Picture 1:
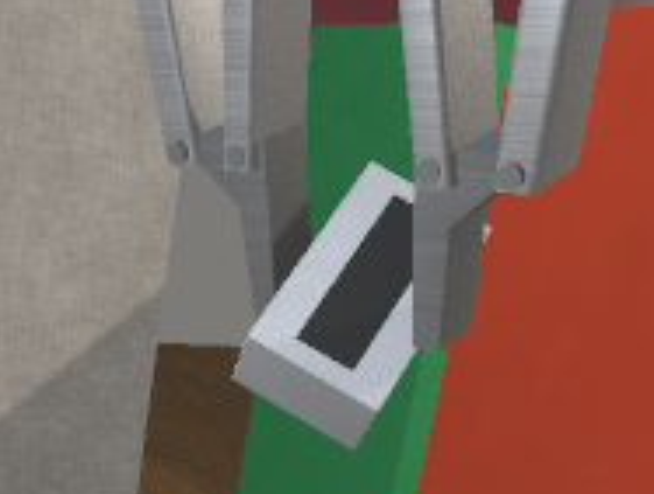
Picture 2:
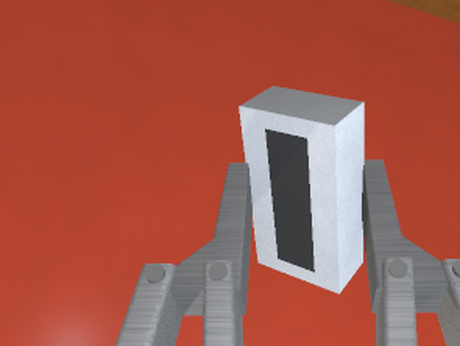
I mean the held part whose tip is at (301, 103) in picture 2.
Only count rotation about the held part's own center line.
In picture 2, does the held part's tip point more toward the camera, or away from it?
Toward
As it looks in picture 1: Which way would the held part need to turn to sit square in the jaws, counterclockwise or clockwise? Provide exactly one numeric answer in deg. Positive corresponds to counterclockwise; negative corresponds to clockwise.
31.7
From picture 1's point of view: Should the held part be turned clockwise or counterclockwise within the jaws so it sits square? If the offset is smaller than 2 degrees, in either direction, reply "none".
Counterclockwise
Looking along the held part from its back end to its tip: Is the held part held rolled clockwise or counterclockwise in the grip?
Counterclockwise
